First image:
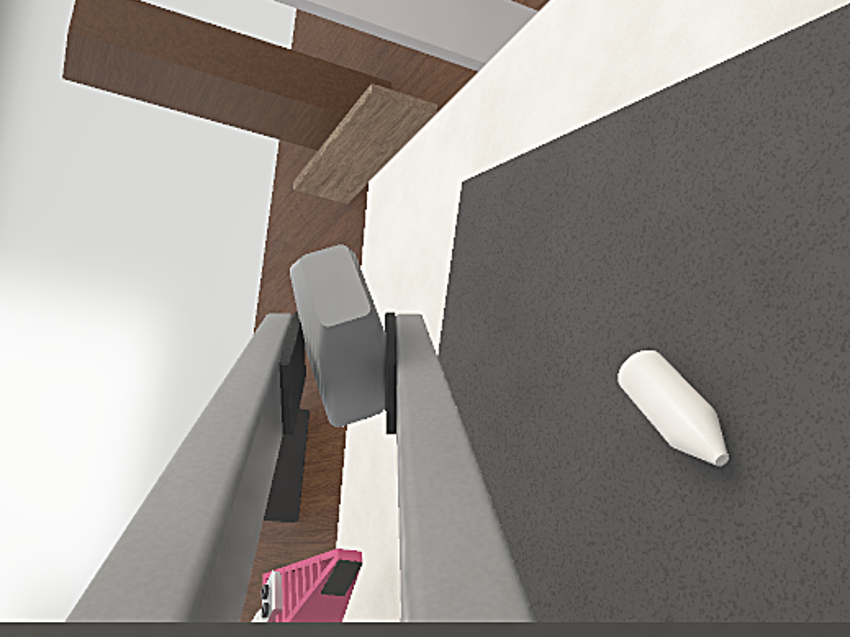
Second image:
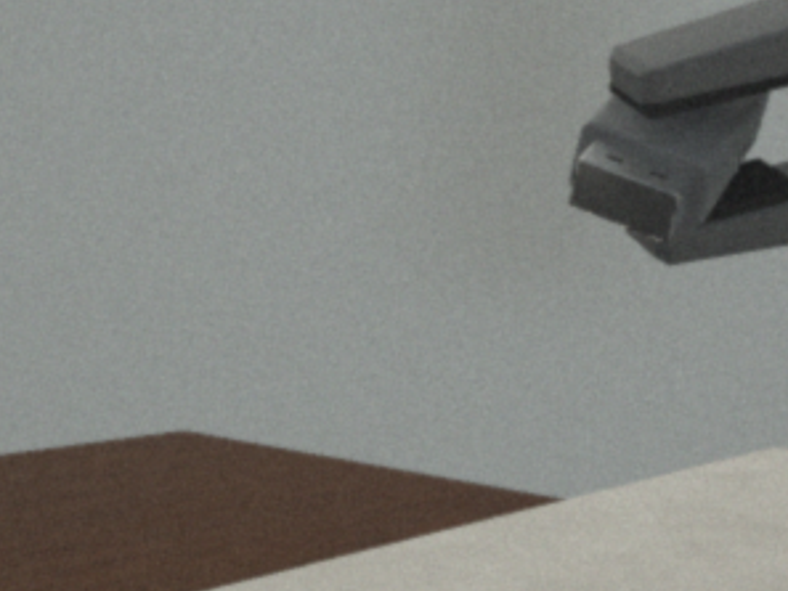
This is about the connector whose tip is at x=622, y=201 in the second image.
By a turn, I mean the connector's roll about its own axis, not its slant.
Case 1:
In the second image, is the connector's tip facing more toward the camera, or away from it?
toward

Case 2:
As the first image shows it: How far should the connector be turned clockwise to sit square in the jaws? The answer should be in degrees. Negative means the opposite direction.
19
